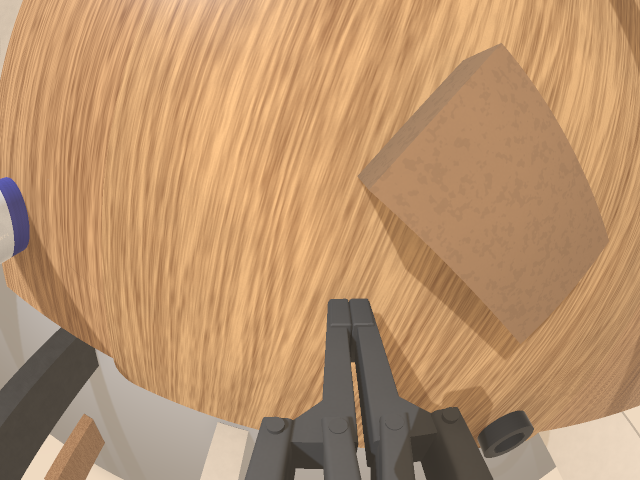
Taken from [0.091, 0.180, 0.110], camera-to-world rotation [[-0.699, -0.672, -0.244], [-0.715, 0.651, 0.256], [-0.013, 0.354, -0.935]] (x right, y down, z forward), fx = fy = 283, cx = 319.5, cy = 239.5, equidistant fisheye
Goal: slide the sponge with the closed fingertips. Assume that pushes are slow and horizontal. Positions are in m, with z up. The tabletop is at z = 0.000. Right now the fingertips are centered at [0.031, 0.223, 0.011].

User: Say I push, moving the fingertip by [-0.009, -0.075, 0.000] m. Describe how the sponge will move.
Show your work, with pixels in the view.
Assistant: The push goes from [347, 317] to [494, 218].
In the view, it goes mostly right.
The center of mass is at [509, 209]. Projected to the push's height, it's at [504, 207].
The push's line passes through the center of mass.
Pushing right, through the center of mass, slides it with almost no turn.
Answer: It slides along with almost no turn.
